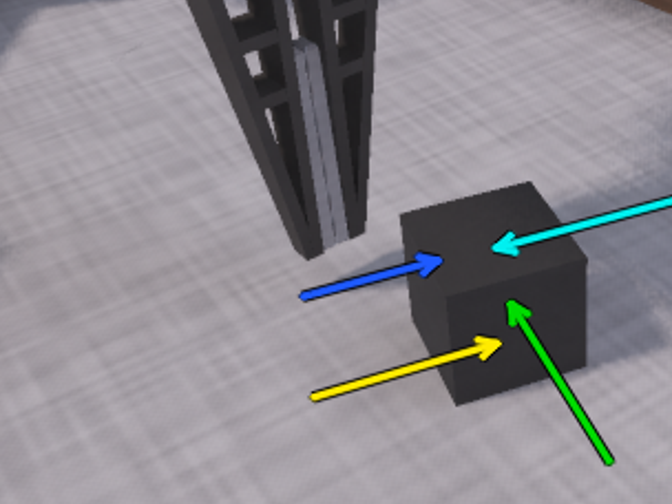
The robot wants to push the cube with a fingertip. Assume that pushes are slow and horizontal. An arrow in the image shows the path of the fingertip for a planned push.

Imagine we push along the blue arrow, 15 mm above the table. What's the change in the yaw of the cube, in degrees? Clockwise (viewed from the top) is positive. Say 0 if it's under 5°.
22
